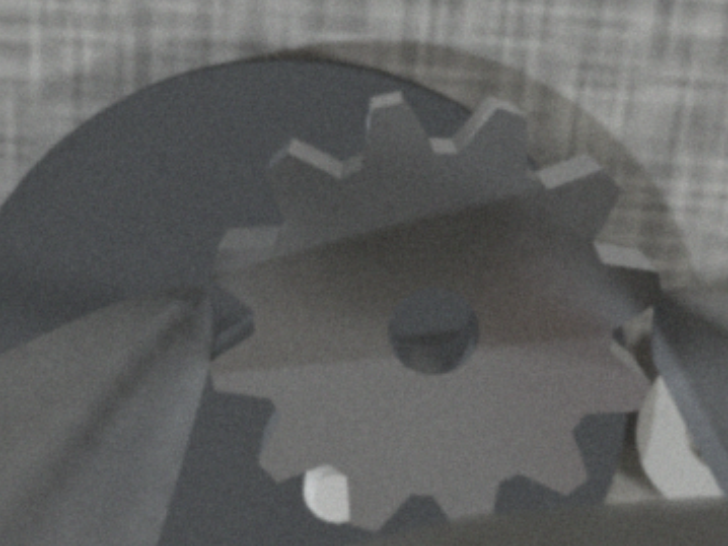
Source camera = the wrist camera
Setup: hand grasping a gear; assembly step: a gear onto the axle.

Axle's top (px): (337, 496)
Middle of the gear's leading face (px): (428, 305)
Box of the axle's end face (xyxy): [314, 475, 360, 517]
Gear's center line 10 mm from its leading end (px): (433, 330)
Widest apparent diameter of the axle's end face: 47 px
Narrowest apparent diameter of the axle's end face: 42 px
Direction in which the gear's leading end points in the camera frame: [0.00, -0.30, 0.95]
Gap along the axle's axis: 7 mm
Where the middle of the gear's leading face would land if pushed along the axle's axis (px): (426, 290)
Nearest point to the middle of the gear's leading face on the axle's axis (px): (336, 519)
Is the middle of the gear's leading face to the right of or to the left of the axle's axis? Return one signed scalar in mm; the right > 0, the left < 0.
13
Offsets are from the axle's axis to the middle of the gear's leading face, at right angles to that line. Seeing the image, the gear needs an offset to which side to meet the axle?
The left
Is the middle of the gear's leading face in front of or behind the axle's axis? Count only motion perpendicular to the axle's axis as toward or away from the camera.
In front
